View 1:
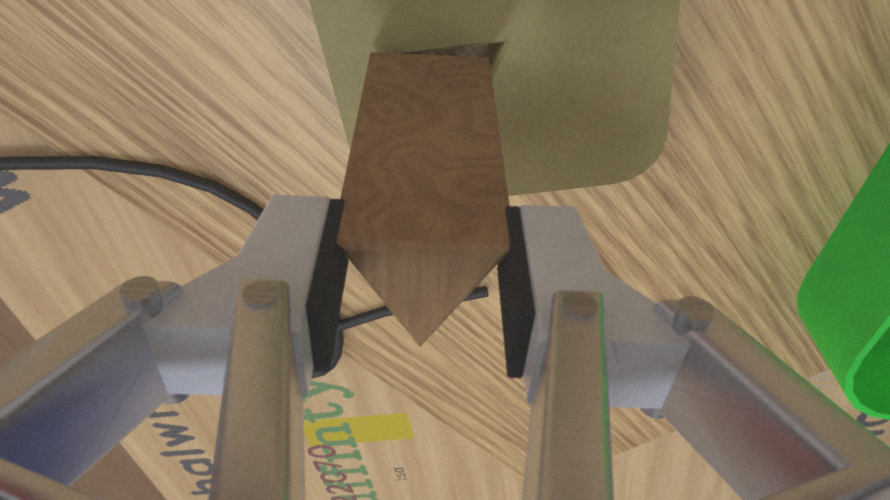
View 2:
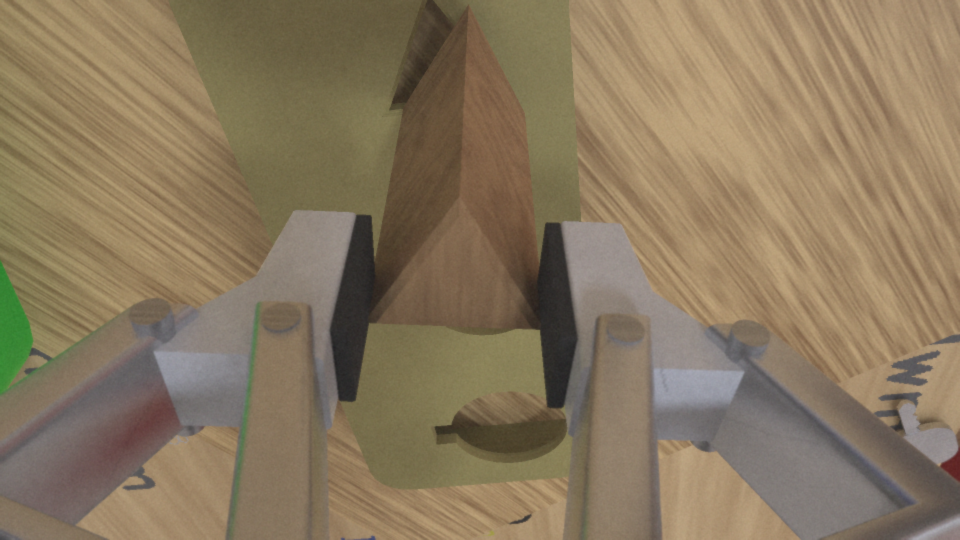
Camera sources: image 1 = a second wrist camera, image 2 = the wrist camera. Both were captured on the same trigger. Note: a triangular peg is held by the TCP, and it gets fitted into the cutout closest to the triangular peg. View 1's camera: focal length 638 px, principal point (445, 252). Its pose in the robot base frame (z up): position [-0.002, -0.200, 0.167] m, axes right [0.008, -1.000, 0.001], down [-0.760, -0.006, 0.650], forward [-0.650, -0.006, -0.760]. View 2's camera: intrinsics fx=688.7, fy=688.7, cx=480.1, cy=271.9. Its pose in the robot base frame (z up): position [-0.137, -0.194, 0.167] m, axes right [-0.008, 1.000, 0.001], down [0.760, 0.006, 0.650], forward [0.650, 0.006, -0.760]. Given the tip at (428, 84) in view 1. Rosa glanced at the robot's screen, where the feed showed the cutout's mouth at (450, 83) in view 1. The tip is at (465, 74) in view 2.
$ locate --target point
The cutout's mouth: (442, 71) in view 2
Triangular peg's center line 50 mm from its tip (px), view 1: (424, 207)
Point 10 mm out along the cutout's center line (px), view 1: (450, 102)
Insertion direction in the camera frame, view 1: [0.00, -0.65, 0.76]
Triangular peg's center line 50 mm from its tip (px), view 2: (459, 207)
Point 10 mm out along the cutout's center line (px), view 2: (440, 91)
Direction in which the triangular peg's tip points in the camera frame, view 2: [0.00, -0.66, 0.76]
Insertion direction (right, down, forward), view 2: [0.00, -0.65, 0.76]
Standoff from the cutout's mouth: 1.2 mm
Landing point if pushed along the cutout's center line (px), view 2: (465, 72)
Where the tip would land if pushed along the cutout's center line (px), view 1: (428, 82)
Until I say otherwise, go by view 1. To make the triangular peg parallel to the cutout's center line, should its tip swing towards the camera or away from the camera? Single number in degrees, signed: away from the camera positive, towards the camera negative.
-0.4
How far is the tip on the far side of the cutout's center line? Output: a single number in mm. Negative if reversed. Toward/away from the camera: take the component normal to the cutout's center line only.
-0.2
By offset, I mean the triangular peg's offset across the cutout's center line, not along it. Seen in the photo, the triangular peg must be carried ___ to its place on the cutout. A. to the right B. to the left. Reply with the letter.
A
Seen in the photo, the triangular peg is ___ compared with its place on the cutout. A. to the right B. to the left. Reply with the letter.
B
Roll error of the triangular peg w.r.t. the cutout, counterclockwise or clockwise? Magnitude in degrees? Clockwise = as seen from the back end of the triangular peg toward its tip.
Clockwise, 11.0°
